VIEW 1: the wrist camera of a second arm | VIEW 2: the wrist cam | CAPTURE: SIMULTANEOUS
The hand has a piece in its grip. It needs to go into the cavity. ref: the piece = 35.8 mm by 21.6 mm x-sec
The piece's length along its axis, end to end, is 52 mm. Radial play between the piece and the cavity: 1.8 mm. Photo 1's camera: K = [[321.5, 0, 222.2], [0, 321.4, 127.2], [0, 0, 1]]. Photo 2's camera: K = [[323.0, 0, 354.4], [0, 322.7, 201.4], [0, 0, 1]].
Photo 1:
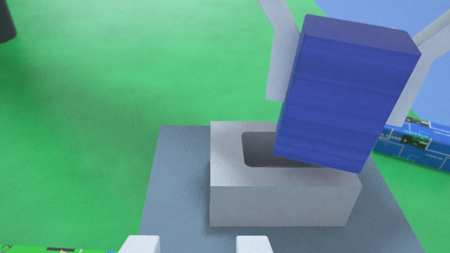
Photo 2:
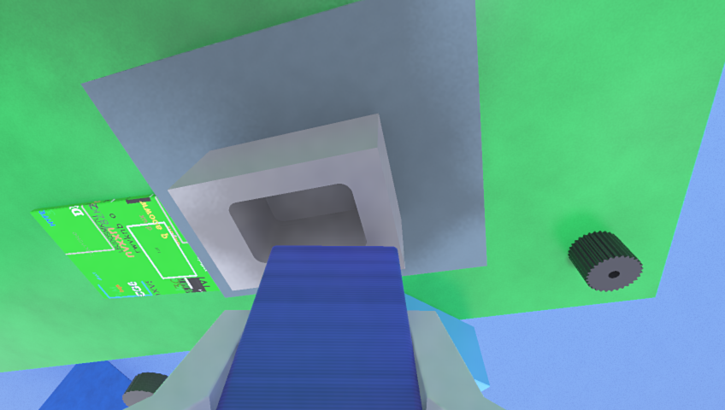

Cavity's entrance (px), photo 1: (283, 148)
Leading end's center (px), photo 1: (315, 147)
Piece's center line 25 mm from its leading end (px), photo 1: (333, 99)
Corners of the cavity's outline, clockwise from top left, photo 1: (240, 131), (317, 132), (332, 167), (244, 167)
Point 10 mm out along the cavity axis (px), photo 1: (287, 132)
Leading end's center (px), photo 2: (335, 273)
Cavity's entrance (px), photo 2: (298, 227)
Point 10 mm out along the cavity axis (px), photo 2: (291, 248)
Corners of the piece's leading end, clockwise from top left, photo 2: (270, 245), (398, 246), (393, 298), (280, 297)
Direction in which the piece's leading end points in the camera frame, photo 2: [0.01, -0.53, 0.85]
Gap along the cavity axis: 0.011 m
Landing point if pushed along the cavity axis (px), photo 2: (339, 249)
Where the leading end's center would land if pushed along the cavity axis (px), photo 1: (310, 165)

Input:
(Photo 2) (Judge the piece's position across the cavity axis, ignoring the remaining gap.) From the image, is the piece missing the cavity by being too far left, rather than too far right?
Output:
No

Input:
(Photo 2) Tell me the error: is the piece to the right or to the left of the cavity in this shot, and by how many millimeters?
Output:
To the right, 14 millimeters

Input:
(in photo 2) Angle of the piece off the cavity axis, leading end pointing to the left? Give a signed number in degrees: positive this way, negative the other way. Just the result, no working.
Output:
3.2

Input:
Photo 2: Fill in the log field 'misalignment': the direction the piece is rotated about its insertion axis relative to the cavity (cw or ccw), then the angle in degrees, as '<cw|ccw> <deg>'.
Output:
cw 14.1

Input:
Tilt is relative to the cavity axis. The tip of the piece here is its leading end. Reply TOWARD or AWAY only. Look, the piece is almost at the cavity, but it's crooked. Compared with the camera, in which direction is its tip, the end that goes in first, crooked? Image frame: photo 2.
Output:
AWAY

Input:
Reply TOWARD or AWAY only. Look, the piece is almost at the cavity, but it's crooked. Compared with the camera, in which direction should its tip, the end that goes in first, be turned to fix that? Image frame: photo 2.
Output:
TOWARD

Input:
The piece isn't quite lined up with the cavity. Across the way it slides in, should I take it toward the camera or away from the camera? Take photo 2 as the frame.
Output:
toward

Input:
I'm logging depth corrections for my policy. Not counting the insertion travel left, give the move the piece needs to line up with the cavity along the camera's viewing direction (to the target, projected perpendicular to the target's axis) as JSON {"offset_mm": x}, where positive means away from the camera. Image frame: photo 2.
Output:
{"offset_mm": -5}

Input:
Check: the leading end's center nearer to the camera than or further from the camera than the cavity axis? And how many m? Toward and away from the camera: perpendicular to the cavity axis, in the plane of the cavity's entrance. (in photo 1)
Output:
0.007 m nearer

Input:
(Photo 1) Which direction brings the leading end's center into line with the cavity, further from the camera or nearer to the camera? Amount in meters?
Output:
0.007 m further
